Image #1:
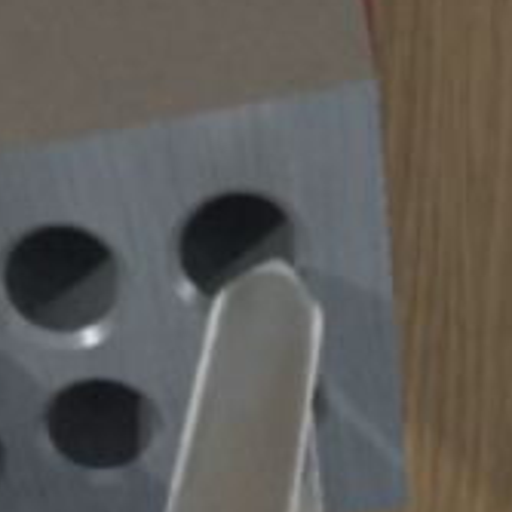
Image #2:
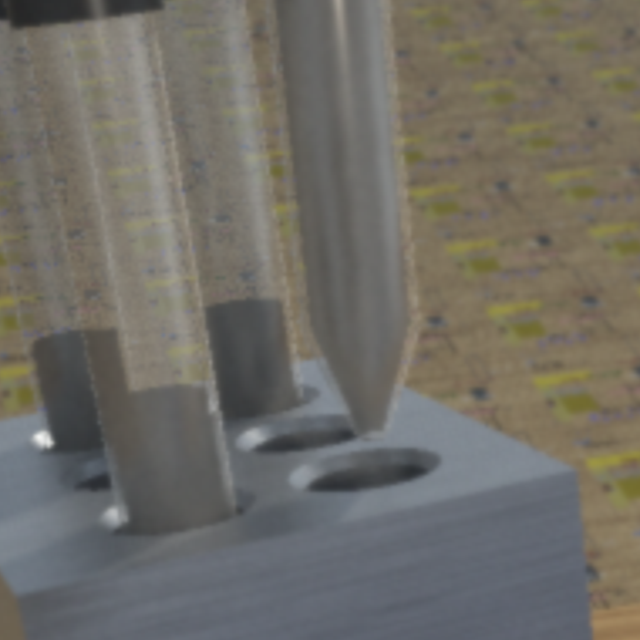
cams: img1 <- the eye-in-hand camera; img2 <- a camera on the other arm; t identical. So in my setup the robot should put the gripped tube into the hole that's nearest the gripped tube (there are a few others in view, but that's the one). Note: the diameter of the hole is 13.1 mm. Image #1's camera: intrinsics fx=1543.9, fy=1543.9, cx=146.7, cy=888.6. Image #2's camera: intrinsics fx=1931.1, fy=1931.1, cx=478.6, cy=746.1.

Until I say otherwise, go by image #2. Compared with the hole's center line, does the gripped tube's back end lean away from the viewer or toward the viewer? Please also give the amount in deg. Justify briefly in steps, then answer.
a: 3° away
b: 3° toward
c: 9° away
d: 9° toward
If it were straight, the gripped tube would be seen about 76° from end-on
It's seen about 85° from end-on
Its back end leans 85 - 76 = 9° away from the viewer, so its tip points toward the viewer
Answer: c

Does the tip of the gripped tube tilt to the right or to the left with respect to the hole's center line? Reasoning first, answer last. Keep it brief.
Tip at (372, 438)
30 mm back along its center line: (339, 123)
If it were straight, that would be at (329, 125)
The difference has a component of 10.9 px to the right
At about 10.61 px/mm, that's 10.9 / 10.61 = 1.0 mm
Its back end leans asin(1.0 / 30) = 2° that way, so its tip points to the left
Answer: left

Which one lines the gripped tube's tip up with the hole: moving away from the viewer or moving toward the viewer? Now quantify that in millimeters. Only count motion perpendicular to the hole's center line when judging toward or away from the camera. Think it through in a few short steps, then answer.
Image #2: tip at (372, 438), hole at (365, 469)
Image #1: tip at (275, 271), hole at (238, 256)
Let g be the gap along the axis, d the offset away from image #2's camera, and s the offset to the right in image #2
s ≈ 1.1 mm
In image #2 it looks 2.9 mm out along the axis: 0.97 g + 0.25 d = 2.9
In image #1 it looks 3.9 mm across the axis (right is positive): -0.98 d + 0.21 s = 3.9
Solving: g = 4.0 mm, d = -3.7 mm
Answer: 3.7 mm away
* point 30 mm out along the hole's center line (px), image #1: (249, 430)
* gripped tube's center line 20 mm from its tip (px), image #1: (256, 376)
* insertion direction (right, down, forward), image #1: [0.00, -0.81, 0.59]
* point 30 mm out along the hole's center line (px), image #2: (322, 165)
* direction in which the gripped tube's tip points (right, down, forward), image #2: [0.09, 0.96, 0.25]
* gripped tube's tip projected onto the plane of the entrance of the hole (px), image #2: (377, 477)
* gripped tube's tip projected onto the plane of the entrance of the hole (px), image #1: (274, 250)

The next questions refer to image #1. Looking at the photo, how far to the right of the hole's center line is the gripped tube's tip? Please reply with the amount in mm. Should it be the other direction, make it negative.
+3.9

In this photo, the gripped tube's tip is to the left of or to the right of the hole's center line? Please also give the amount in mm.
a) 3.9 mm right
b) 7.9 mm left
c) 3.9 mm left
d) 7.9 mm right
a
